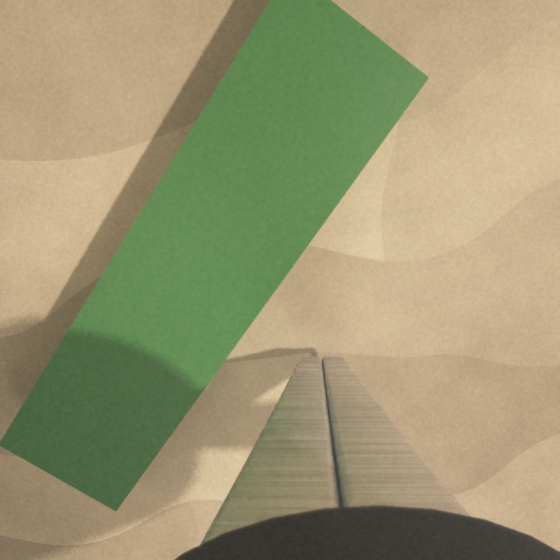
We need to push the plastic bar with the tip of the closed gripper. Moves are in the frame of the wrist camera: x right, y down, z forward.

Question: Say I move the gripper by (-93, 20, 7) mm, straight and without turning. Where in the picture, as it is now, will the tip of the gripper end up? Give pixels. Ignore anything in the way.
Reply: (36, 418)

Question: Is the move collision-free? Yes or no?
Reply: No
